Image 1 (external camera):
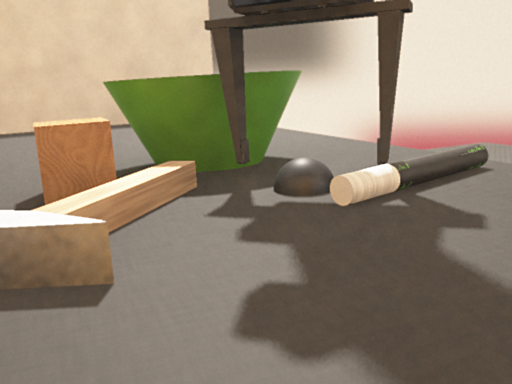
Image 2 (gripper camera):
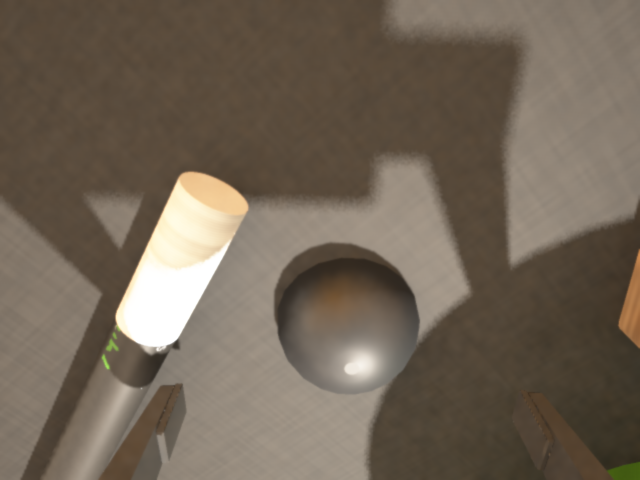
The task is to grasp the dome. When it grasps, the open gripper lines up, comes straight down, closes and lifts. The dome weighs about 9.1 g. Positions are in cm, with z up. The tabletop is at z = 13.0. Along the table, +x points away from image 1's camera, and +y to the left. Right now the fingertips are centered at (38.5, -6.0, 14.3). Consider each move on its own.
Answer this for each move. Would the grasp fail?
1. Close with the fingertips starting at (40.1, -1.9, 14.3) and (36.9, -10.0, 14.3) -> Yes.
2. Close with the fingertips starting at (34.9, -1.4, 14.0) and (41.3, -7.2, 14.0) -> Yes.
